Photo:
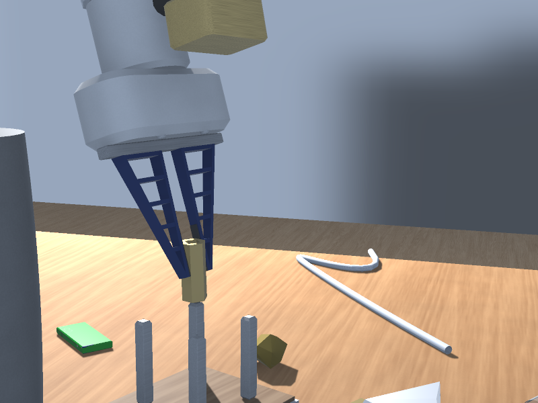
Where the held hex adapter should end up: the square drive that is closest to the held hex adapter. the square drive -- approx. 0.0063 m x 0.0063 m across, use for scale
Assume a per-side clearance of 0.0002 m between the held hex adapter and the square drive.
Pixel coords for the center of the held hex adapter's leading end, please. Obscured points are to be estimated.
(194, 298)

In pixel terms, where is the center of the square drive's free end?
(196, 302)

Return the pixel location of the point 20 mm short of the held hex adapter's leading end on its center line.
(193, 263)

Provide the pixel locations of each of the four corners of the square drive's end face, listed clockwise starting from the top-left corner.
(189, 302), (196, 300), (202, 302), (196, 304)

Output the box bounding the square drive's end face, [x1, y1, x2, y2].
[189, 300, 202, 304]

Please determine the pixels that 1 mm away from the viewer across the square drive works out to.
0.6

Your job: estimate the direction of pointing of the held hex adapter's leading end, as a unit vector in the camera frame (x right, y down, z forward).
[0.02, 0.98, 0.21]

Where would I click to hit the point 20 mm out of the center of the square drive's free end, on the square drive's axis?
(195, 267)

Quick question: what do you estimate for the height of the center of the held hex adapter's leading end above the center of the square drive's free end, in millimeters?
1.7

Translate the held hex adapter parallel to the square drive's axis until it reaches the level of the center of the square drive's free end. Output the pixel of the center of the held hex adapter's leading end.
(194, 301)

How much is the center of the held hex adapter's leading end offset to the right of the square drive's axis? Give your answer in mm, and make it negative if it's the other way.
-0.8

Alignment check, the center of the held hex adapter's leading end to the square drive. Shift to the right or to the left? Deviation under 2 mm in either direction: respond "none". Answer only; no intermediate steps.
none

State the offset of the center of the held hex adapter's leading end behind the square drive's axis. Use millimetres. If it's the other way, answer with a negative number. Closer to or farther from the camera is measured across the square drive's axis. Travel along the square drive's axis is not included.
1.0

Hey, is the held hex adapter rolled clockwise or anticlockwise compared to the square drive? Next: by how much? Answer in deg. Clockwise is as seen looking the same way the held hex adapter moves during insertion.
28.4° clockwise

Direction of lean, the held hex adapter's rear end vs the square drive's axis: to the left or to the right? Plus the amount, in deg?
1.7° left

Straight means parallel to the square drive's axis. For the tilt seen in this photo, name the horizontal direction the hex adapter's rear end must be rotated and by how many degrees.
Right, 1.7°
